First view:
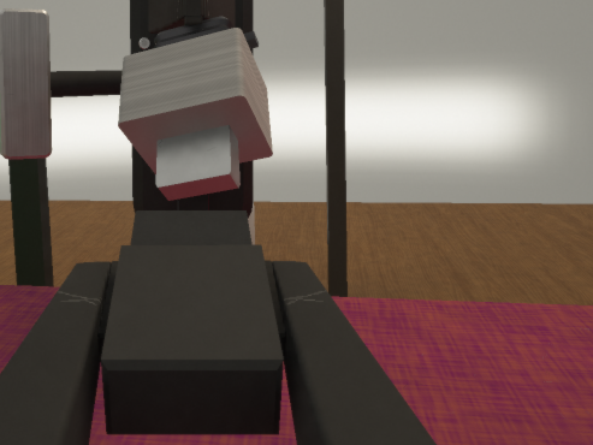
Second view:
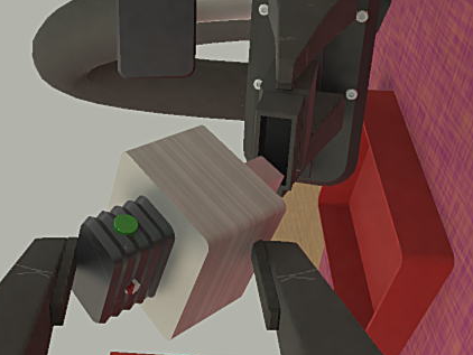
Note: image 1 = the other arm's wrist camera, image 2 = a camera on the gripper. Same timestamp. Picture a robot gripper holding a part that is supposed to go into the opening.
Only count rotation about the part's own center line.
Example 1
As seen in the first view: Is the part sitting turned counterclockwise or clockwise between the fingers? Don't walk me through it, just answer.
counterclockwise
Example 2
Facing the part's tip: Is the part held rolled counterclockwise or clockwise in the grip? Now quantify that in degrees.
counterclockwise, 19.7°
